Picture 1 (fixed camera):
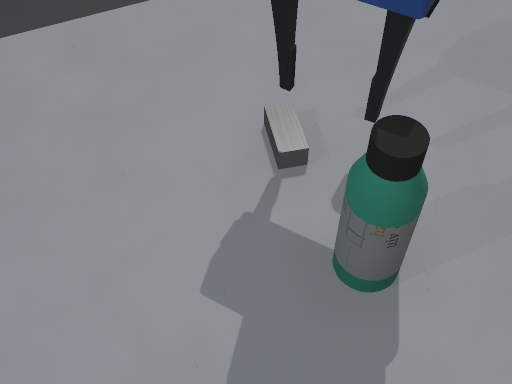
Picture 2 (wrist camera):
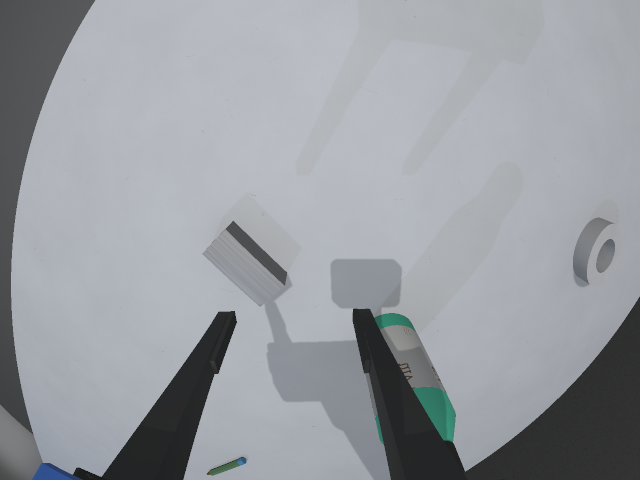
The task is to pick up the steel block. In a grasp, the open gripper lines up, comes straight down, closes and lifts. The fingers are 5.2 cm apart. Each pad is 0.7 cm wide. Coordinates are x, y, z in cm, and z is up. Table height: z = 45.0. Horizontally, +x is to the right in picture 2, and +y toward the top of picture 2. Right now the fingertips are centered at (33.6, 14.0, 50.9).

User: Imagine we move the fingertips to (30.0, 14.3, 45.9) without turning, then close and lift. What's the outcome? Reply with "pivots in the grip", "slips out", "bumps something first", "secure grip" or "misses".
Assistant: secure grip

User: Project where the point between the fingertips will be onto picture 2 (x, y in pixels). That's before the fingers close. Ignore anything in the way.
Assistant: (238, 265)

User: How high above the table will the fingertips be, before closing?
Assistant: 0.9 cm

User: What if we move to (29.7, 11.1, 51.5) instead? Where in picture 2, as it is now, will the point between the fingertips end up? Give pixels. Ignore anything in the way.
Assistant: (218, 369)

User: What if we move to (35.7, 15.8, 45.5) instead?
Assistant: (333, 237)

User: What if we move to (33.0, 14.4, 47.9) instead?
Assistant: (285, 277)

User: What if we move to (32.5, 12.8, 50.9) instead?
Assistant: (272, 338)

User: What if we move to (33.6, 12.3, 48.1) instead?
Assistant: (298, 314)

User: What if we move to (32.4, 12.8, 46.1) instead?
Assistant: (278, 288)

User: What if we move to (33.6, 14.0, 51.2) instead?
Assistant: (293, 319)
